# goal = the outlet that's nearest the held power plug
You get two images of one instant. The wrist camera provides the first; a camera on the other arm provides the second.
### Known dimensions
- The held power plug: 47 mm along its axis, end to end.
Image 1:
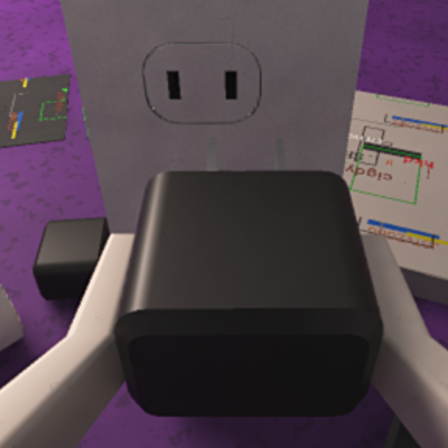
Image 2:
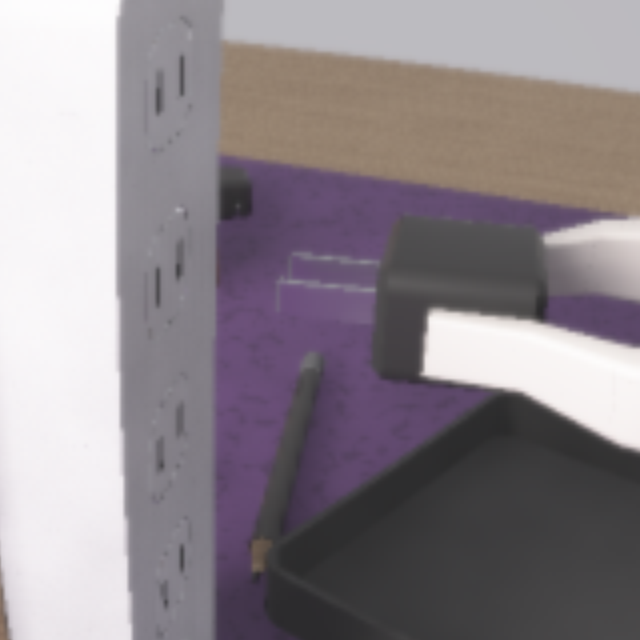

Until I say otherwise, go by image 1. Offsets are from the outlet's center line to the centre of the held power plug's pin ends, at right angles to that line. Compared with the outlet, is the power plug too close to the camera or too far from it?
Too far
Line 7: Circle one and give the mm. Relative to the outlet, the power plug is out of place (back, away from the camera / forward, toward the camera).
Back, away from the camera, 2.7 mm
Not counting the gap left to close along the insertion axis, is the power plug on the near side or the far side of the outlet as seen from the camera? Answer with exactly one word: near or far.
far
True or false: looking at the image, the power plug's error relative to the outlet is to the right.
True
